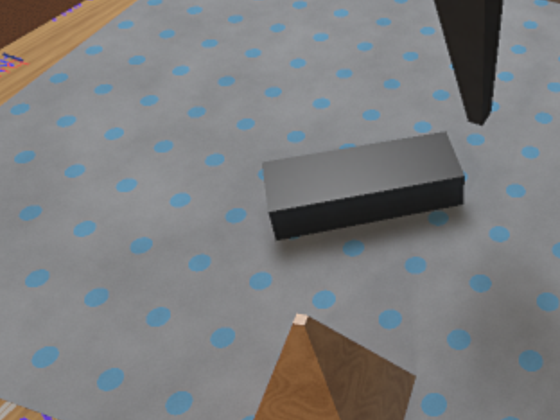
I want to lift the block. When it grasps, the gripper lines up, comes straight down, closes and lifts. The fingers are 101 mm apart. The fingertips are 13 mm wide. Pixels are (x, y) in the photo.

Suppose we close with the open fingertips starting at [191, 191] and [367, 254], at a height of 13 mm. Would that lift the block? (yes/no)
no
